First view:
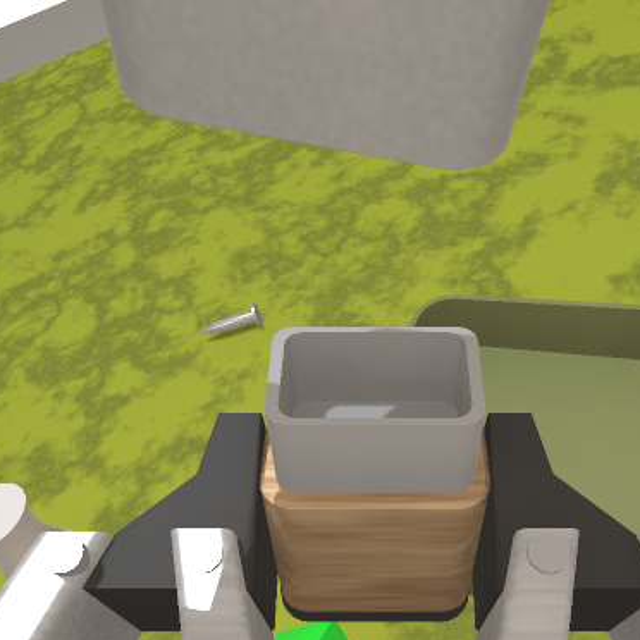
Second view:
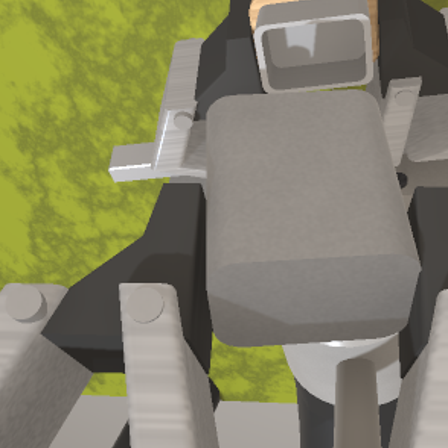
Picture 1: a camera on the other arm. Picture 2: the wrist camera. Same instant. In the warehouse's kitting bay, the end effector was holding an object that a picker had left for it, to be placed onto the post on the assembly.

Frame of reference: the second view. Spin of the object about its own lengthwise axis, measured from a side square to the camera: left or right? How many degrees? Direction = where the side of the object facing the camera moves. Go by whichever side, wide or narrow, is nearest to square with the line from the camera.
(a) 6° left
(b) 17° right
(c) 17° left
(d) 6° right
d
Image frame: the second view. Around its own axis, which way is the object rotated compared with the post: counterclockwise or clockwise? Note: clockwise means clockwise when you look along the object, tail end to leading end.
Clockwise
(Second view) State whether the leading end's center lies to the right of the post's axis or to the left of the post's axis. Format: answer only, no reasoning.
Left
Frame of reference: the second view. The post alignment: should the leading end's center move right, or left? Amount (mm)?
3 mm right
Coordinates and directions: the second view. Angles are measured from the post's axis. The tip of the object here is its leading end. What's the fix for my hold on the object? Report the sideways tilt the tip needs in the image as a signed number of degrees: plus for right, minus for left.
7°
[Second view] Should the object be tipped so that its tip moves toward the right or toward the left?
Its tip should move toward the right.
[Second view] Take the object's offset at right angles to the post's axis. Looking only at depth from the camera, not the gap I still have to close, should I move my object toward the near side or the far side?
Toward the near side.
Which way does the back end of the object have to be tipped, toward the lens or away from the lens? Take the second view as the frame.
Toward the lens
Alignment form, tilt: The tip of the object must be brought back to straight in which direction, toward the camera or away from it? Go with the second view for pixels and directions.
The tip must be brought back 10° away from the camera.
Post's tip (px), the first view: (375, 373)
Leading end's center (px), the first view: (329, 56)
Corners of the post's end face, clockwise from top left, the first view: (273, 326), (476, 326), (487, 424), (262, 424)
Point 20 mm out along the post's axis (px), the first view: (375, 206)
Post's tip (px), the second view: (314, 56)
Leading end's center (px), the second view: (292, 139)
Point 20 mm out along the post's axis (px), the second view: (313, 101)
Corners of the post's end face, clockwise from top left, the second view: (251, 26), (369, 12), (374, 83), (264, 95)
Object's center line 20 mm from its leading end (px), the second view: (303, 226)
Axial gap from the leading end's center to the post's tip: 32 mm
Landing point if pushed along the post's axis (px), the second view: (298, 59)
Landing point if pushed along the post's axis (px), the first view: (344, 374)
